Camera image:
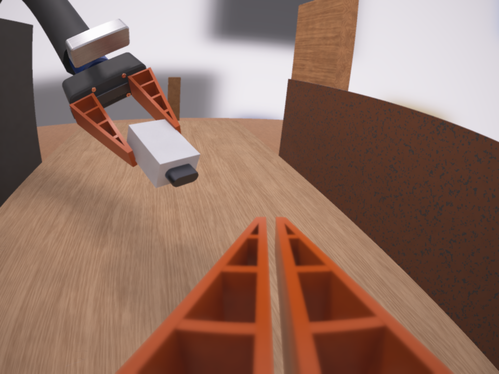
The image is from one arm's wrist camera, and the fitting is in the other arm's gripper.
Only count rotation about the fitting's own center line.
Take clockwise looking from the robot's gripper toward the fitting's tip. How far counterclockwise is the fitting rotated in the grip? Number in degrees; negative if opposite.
21.1

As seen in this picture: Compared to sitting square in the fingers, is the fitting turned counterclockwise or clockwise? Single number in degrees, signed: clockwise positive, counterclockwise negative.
21.1

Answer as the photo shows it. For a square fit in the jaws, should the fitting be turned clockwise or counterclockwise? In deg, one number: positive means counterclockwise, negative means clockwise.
21.1
